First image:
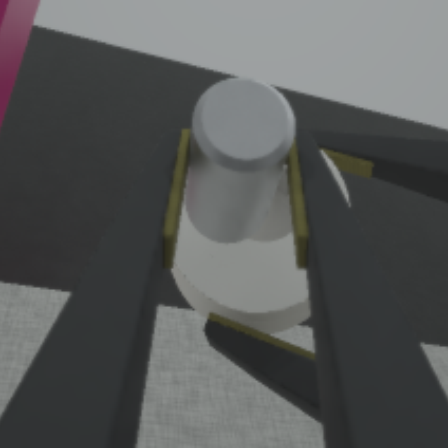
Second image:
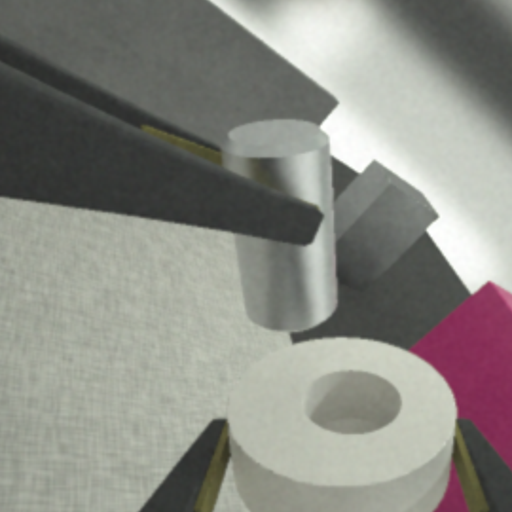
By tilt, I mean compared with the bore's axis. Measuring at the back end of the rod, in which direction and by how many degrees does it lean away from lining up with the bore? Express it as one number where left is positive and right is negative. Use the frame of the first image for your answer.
-5.4°
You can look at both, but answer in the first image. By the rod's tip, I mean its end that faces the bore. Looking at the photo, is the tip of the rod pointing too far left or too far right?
It's pointing too far left.
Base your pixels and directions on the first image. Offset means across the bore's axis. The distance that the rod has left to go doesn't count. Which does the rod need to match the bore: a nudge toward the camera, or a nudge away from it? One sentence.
It needs a nudge away from the camera.
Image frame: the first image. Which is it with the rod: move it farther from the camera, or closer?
Move it farther from the camera, 12.8 mm.
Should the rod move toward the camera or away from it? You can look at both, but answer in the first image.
away
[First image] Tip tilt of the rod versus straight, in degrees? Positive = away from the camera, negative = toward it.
+3.7°
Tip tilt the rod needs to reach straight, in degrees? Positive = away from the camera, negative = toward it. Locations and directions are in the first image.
-3.7°
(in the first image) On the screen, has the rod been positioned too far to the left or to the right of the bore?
It has been positioned too far to the left.
